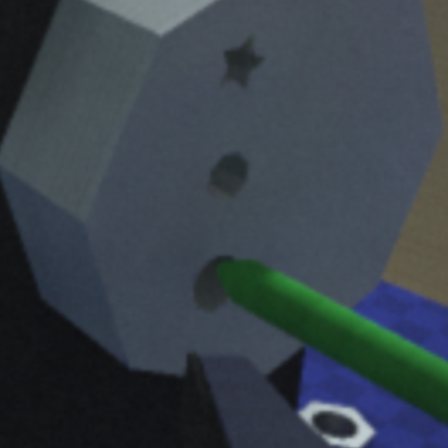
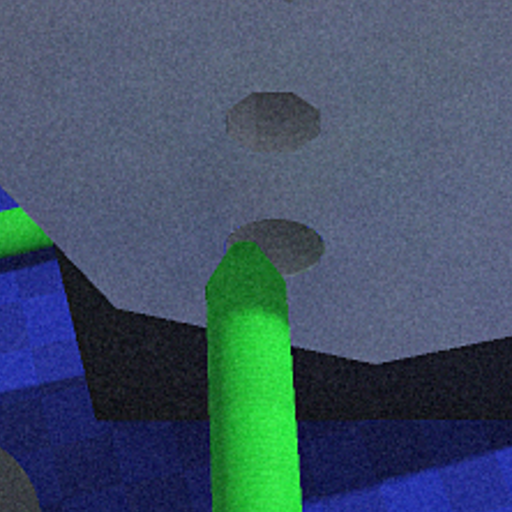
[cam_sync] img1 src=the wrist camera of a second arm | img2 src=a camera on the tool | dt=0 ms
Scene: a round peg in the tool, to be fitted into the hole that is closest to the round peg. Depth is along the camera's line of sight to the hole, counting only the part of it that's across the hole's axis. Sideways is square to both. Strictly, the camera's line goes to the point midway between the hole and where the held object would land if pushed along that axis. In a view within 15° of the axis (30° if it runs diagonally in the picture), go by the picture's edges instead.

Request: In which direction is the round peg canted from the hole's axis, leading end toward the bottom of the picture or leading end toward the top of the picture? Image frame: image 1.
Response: Down

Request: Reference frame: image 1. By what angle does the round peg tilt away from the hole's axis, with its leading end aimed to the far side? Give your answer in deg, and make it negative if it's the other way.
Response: -1

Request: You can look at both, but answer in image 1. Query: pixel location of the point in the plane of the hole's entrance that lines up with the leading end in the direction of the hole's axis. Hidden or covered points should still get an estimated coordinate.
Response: [206, 259]

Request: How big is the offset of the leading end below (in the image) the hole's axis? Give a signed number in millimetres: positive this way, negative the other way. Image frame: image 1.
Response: -2.7

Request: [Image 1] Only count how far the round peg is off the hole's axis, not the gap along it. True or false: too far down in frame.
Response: False

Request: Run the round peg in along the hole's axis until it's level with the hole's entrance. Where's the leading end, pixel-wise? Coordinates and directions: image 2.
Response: [244, 217]

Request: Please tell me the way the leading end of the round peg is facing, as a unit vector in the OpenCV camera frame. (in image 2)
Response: [-0.05, -0.83, 0.55]

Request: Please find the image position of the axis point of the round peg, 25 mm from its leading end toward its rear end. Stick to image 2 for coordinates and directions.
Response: [254, 465]

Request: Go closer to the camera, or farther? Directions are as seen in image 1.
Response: Farther.

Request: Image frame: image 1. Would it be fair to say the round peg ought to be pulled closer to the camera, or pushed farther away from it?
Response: pushed

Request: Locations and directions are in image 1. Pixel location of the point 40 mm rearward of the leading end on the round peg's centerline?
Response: [427, 382]

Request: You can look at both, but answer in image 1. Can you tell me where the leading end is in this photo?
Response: [222, 269]

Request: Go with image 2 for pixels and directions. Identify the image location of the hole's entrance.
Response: [274, 249]

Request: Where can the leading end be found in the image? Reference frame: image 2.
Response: [244, 249]

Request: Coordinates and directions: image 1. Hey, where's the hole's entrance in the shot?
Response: [216, 284]

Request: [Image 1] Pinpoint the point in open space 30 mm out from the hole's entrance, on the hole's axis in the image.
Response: [350, 373]

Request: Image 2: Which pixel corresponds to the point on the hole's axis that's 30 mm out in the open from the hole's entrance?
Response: [273, 505]
